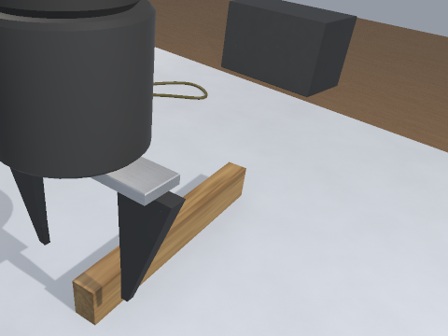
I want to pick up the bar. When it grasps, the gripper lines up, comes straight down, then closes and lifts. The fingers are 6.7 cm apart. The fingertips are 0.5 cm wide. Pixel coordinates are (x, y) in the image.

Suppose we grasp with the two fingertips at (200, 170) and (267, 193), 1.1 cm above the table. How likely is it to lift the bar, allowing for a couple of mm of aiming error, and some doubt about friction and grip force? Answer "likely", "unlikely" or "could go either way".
could go either way
